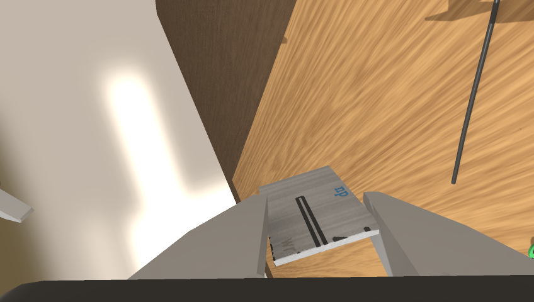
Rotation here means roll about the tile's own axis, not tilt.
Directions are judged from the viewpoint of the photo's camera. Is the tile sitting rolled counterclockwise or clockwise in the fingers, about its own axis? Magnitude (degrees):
13° counterclockwise

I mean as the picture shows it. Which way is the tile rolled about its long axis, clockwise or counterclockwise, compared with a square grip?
Counterclockwise

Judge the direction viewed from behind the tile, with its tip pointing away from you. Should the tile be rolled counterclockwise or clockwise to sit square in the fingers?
Clockwise

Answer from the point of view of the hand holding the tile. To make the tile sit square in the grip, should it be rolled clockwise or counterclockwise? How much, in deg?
13° clockwise
